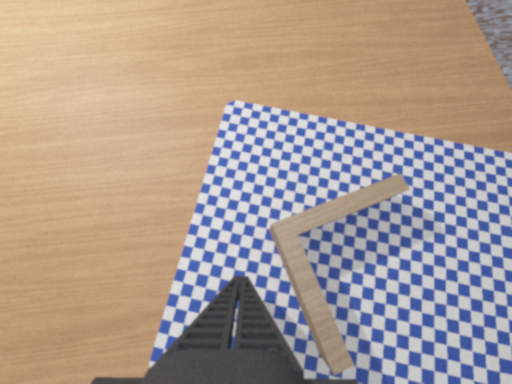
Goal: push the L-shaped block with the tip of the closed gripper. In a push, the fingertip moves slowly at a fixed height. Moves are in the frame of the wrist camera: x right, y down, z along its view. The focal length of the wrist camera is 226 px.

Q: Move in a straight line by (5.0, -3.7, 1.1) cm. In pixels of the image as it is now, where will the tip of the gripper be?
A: (302, 230)

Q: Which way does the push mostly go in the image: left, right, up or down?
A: right

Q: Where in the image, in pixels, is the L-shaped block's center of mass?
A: (323, 245)

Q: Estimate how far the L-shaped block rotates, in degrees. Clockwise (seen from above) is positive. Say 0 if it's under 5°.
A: 12
